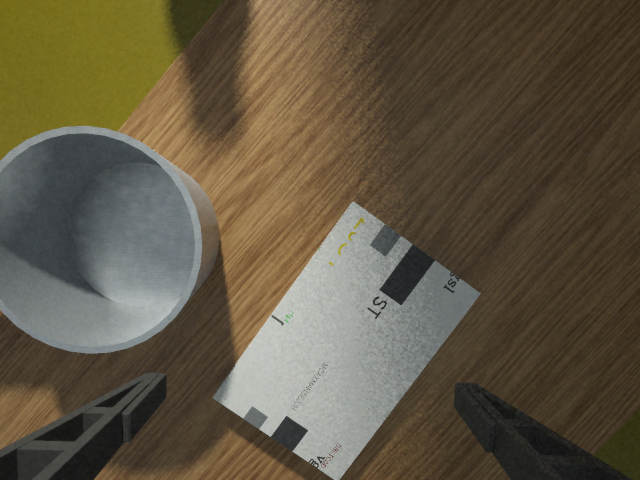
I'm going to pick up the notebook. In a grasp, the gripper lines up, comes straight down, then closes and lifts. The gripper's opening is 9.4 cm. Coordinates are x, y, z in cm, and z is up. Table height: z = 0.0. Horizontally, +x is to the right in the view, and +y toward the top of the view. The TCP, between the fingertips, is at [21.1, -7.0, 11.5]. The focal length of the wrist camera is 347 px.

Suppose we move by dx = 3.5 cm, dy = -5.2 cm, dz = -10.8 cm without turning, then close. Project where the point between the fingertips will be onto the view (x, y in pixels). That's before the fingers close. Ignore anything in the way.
[367, 382]

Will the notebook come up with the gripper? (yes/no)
no
